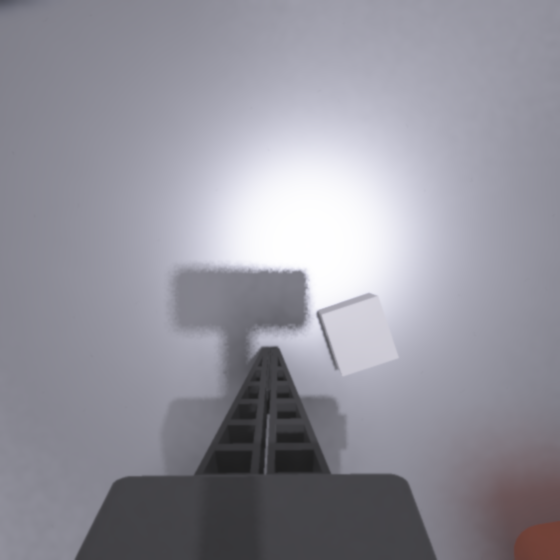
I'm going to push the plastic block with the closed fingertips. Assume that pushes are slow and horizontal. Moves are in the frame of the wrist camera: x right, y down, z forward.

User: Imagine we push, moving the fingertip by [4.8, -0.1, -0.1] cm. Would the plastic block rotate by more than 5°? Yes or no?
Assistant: Yes

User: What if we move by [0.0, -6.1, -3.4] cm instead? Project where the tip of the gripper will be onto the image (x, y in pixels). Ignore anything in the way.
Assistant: [269, 257]

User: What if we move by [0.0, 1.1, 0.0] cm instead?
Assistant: [271, 377]

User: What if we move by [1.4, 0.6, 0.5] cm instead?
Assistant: [294, 367]
